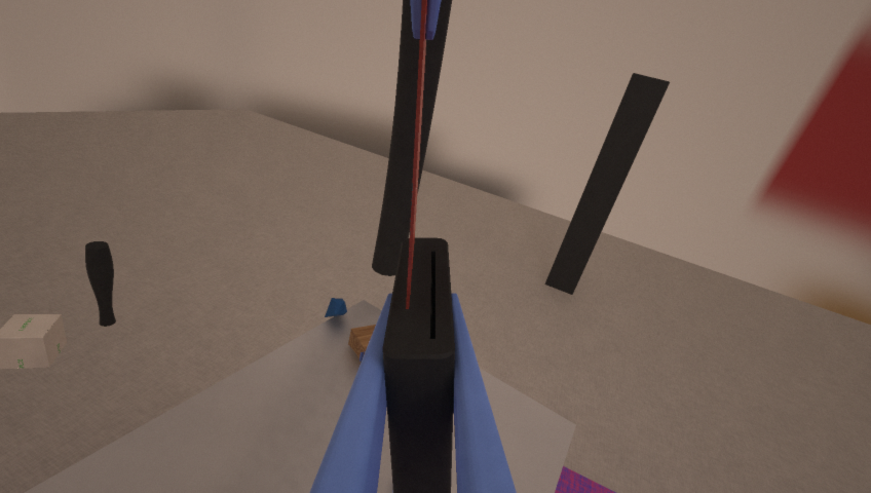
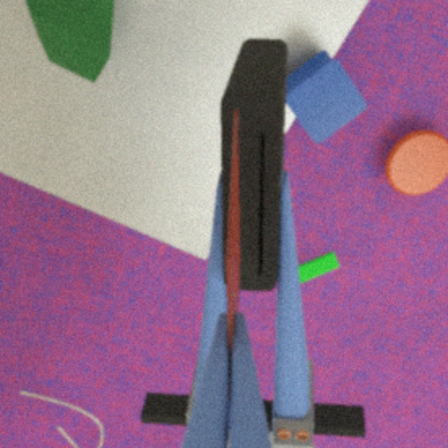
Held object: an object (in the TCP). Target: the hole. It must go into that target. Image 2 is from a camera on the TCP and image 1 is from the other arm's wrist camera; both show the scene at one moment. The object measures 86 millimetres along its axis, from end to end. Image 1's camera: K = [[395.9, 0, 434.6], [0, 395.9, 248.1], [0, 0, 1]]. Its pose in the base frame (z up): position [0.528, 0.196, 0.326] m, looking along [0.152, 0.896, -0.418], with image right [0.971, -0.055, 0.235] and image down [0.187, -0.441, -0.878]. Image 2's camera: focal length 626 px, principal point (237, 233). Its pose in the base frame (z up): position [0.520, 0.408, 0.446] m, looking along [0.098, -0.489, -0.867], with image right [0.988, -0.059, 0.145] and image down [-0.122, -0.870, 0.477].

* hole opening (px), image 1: (433, 286)
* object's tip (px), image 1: (411, 265)
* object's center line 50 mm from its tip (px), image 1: (419, 120)
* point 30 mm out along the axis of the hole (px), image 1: (432, 203)
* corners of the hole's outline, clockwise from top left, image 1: (431, 252), (435, 252), (435, 336), (430, 336)
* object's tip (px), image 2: (237, 187)
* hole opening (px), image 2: (261, 209)
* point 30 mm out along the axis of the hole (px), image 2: (255, 255)
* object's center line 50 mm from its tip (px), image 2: (234, 271)
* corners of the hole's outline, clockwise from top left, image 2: (260, 136), (264, 136), (262, 274), (258, 274)
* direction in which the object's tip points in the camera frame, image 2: [0.01, -0.51, 0.86]
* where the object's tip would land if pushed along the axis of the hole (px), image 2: (238, 183)
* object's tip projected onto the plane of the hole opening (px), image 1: (411, 272)
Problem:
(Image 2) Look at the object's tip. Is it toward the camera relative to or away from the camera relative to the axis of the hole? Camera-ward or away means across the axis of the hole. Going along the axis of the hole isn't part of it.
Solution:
toward
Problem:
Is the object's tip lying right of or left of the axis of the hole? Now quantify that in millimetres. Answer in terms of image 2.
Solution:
left, 9.2 mm
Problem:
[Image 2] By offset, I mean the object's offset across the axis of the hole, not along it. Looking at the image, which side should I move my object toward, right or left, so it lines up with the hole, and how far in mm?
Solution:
Right, 9.2 mm
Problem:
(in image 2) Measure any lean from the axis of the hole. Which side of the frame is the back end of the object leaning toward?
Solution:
Right
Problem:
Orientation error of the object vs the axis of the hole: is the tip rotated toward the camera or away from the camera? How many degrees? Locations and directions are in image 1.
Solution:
away, 1°
